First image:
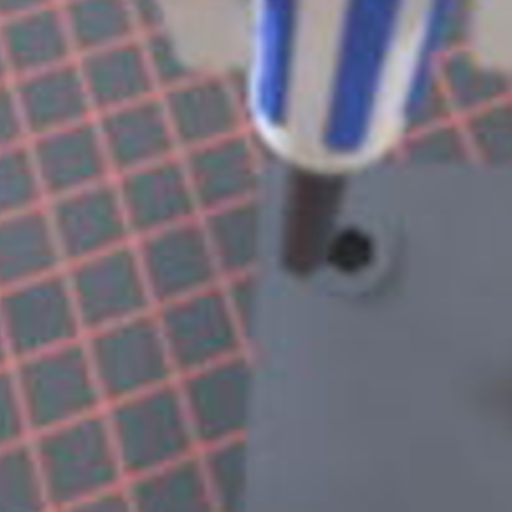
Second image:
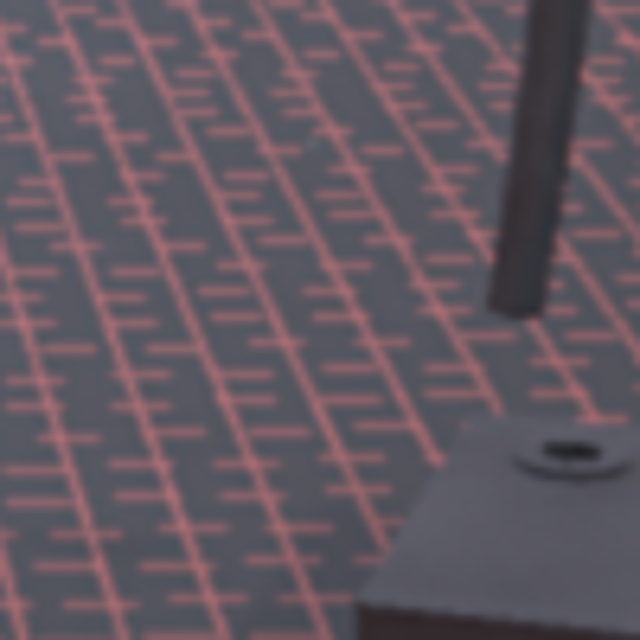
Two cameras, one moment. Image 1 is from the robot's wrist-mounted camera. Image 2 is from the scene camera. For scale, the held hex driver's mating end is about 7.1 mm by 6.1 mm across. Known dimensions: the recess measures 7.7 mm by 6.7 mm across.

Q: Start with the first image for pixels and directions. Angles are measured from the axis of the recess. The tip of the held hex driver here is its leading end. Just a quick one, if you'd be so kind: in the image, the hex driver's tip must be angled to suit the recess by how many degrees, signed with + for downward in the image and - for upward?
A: -1.6°

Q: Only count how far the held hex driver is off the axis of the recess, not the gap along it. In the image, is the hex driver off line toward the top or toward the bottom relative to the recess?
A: Toward the bottom

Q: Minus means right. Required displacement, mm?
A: -6 mm

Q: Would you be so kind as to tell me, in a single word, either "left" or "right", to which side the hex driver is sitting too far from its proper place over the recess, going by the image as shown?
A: left

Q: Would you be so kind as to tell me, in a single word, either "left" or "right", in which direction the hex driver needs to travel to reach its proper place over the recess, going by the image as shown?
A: right

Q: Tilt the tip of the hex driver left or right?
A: Right

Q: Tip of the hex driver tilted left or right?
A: Left
